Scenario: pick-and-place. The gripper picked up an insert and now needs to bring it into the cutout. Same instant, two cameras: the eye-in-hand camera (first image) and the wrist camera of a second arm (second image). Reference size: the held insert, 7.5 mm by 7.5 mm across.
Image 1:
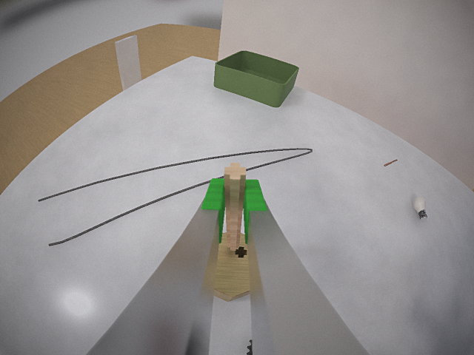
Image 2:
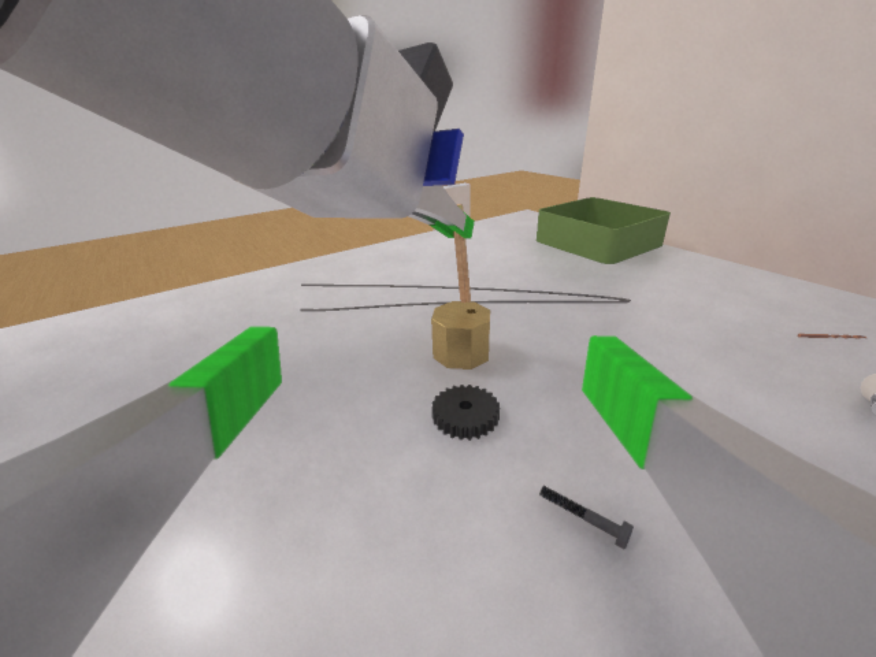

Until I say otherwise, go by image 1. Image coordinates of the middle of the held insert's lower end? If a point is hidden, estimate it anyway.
[233, 245]
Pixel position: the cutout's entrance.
[241, 252]
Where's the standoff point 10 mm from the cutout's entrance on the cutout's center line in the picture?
[243, 247]
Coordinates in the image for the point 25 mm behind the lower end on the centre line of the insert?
[233, 228]
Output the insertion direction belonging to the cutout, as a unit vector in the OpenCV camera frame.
[-0.12, 0.62, 0.77]
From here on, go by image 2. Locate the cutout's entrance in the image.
[471, 311]
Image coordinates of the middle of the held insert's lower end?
[465, 300]
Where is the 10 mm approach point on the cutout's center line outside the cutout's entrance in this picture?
[471, 299]
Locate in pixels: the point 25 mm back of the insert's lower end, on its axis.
[462, 270]
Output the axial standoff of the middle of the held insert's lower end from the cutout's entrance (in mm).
7
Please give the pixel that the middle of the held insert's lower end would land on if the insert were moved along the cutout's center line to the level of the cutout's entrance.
[465, 308]
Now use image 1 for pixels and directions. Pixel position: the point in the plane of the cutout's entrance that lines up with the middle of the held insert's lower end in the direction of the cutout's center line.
[232, 248]
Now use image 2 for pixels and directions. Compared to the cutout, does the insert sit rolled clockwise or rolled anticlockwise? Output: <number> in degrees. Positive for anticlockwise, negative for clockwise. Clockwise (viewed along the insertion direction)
0
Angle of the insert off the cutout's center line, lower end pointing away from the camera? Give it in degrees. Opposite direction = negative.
-2
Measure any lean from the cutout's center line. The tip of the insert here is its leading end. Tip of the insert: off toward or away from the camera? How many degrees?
Toward, 2°
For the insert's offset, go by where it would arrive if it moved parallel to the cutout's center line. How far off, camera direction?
5 mm too far from the camera.
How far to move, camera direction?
5 mm toward the camera.
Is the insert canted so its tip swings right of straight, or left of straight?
Right
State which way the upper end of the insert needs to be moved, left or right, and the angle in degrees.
Right, 5 degrees
